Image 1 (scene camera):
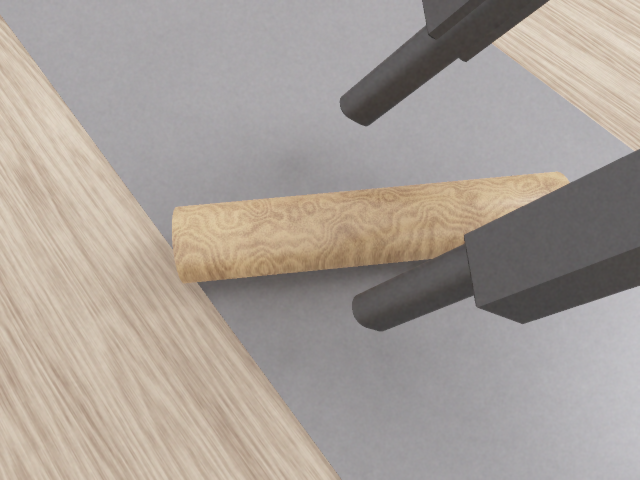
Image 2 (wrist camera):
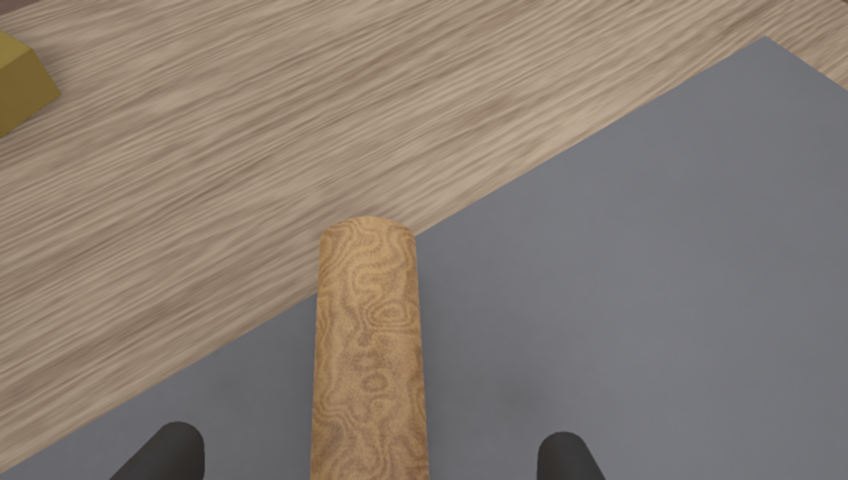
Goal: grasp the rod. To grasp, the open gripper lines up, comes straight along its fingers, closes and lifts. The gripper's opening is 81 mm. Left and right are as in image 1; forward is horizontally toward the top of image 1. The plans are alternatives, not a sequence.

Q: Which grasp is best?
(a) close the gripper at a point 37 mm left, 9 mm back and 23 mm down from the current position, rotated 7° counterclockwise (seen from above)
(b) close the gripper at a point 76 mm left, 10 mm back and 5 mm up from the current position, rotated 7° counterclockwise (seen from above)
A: (a)

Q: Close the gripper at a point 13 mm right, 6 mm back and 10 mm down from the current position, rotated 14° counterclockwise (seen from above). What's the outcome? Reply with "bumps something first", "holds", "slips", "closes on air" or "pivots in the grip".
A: holds

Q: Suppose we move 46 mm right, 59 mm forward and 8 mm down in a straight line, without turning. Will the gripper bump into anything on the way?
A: Yes

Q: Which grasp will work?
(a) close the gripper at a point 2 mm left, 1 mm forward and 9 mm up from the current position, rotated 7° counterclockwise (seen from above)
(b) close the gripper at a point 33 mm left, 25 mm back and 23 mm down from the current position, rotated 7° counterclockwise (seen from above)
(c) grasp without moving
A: (b)

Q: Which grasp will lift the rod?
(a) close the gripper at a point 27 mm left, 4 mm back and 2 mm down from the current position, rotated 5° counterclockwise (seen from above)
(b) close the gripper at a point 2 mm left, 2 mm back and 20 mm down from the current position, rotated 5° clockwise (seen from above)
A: (b)

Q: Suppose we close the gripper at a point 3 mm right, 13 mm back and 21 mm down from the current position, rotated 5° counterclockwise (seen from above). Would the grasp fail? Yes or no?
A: No

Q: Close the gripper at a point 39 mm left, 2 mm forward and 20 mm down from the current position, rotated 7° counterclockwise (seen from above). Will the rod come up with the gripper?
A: Yes
